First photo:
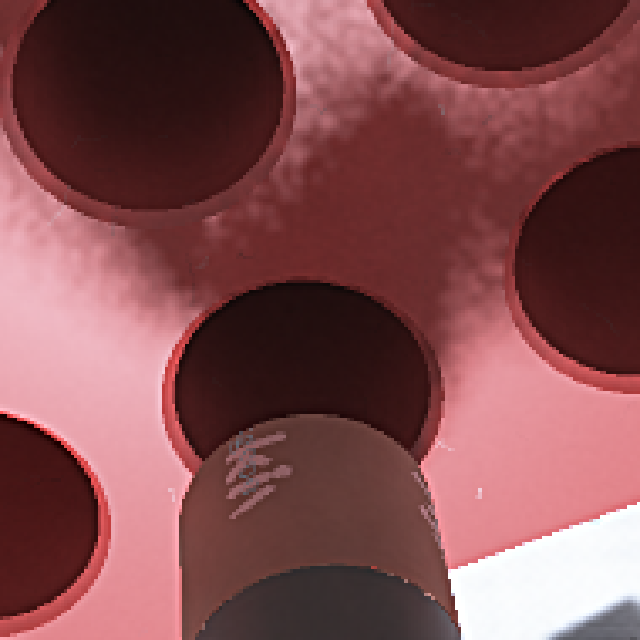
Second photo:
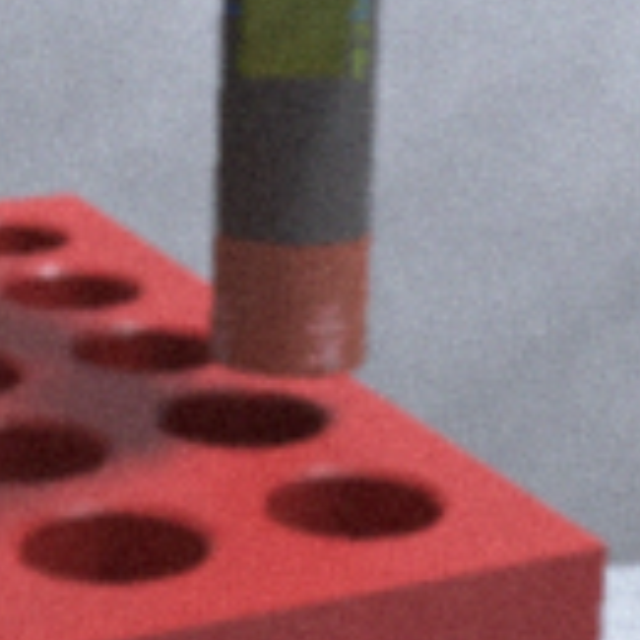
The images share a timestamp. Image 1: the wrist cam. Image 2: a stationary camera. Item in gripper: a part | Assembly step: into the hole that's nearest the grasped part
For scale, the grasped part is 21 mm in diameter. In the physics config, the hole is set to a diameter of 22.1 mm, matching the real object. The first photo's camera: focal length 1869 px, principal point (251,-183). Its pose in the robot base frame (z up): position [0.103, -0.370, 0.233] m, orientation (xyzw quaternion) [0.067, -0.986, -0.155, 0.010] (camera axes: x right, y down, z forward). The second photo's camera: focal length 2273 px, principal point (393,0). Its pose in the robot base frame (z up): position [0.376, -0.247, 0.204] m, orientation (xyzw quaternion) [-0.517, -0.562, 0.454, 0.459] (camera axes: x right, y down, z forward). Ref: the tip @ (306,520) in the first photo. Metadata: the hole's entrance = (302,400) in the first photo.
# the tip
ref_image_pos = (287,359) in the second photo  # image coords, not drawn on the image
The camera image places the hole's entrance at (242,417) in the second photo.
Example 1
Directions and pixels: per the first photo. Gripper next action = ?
Tilt the part's tail end 3 degrees to the left, pivoting on its tip. Shift the part 6 mm toward the viewer. Then push it straight in.

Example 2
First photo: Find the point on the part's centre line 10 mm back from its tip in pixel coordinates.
(316,607)

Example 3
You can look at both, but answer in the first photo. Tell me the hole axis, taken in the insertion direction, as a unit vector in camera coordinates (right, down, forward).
[0.00, -0.31, 0.95]

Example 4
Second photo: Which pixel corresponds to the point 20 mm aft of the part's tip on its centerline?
(292,212)

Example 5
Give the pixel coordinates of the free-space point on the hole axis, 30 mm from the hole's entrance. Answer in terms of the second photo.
(250,200)

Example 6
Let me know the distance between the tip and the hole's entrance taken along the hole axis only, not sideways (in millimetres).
8 mm

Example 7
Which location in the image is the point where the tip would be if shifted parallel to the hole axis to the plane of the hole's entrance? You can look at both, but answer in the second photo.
(284,417)

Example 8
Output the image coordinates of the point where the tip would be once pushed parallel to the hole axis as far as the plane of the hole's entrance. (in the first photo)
(303,457)

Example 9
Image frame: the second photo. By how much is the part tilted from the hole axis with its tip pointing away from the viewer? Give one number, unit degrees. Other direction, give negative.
-3

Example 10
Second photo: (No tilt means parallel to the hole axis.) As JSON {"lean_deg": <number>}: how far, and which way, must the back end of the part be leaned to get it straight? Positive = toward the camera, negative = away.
{"lean_deg": 3}
